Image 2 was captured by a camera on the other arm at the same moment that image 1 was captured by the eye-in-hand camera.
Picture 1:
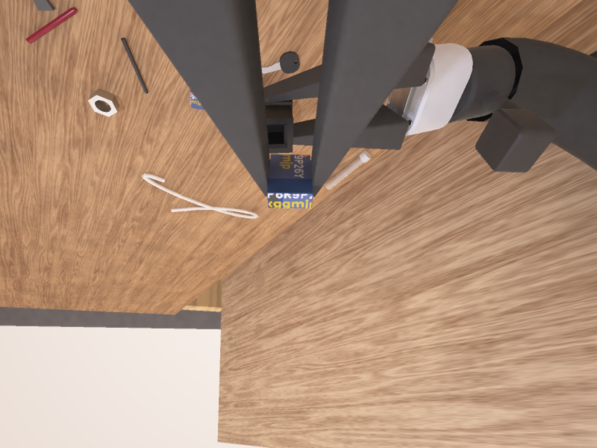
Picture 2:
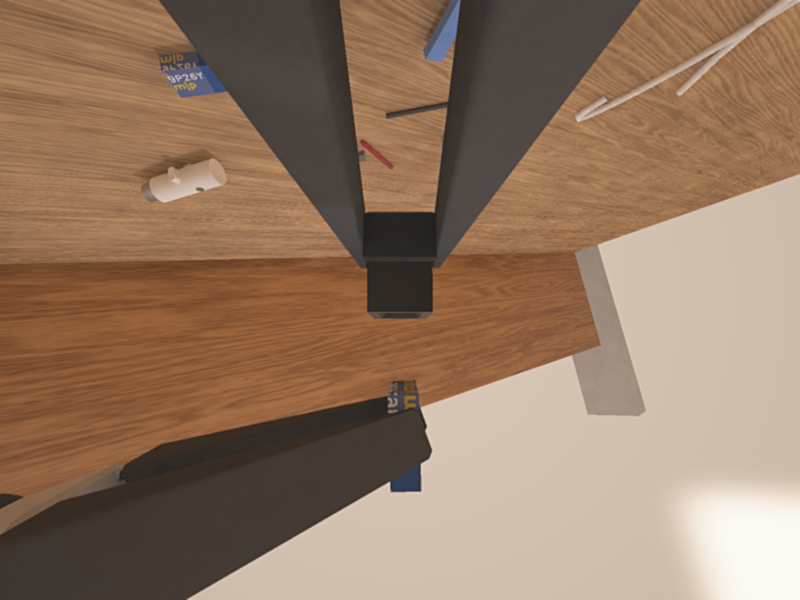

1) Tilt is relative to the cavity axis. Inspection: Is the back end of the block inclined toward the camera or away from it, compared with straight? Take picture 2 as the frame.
The back end is inclined 5.7° away from the camera.
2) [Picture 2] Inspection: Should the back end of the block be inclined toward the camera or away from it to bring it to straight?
The back end should be inclined 5.7° toward the camera.
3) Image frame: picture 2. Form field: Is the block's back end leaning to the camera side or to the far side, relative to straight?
The back end leans 5.7° to the far side.
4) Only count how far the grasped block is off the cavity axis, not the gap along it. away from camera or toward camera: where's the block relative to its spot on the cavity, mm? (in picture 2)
toward camera, 14 mm
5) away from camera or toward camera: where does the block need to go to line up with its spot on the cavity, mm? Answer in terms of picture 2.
away from camera, 14 mm
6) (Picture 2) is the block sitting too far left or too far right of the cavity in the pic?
too far right
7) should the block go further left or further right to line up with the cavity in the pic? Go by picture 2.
further left
